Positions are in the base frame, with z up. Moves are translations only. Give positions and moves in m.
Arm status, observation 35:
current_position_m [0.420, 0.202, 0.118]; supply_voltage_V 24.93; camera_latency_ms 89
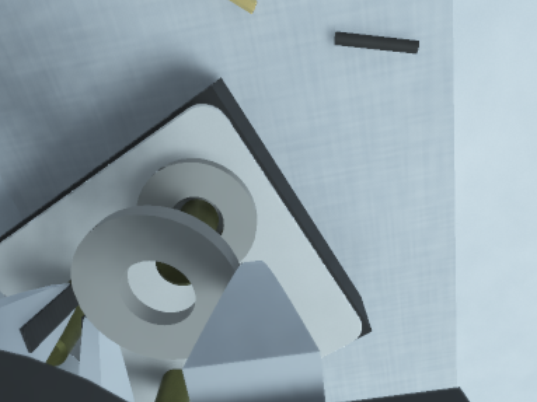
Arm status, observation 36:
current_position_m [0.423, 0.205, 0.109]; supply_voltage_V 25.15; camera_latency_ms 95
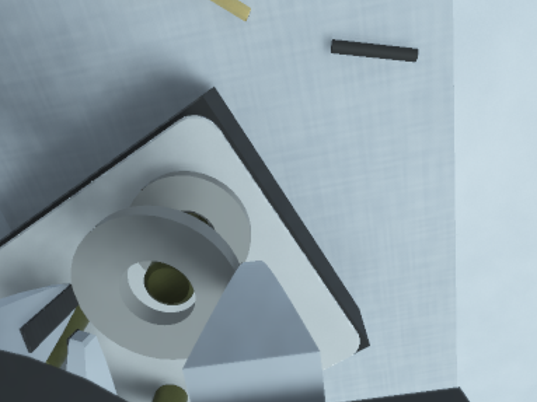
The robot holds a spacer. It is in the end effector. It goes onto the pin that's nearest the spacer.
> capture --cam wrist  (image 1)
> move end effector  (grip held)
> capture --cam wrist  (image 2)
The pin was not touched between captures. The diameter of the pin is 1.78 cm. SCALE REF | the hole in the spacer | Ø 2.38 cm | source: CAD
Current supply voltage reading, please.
25.15 V
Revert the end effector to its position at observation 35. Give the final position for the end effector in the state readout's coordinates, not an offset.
[0.420, 0.202, 0.118]
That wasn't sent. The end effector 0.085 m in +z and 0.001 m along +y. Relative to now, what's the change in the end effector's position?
[0.000, 0.001, 0.085]
